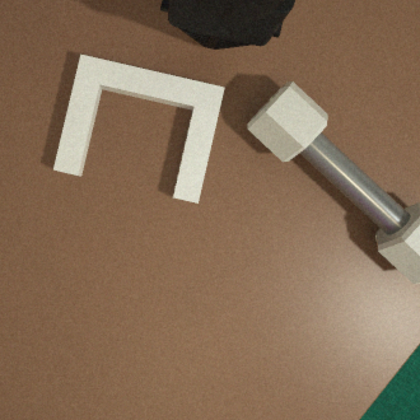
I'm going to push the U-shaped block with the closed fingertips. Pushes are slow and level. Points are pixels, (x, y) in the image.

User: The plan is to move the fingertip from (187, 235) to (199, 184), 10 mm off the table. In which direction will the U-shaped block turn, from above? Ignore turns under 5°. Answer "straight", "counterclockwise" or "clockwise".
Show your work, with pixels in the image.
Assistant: In the image, it goes mostly up.
The center of mass is at (142, 117).
The push's line passes right of the center of mass.
Pushing up, right of the center of mass, turns it counterclockwise.
Answer: counterclockwise
